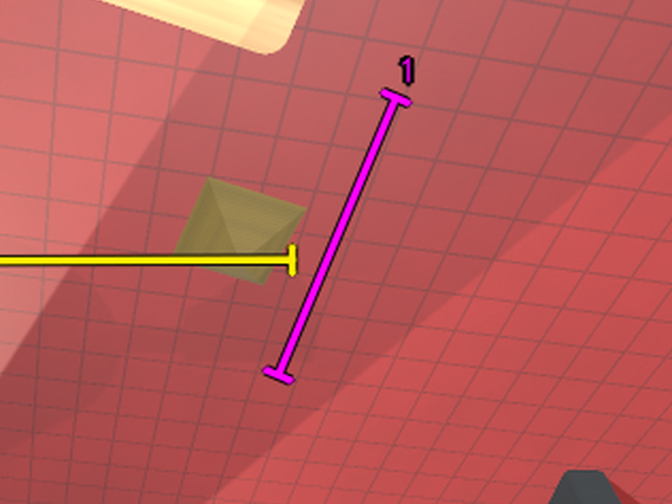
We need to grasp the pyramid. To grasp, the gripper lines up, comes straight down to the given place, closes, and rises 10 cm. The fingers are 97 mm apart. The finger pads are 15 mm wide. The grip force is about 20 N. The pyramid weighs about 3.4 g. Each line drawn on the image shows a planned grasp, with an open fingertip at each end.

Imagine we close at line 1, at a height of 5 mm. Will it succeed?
No
